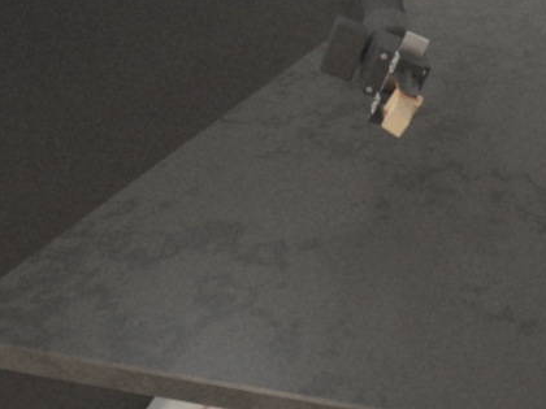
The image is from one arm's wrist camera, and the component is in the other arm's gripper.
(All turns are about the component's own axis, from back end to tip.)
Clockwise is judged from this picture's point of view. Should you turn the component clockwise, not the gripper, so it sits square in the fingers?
No

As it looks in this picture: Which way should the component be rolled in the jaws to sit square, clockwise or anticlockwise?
Anticlockwise
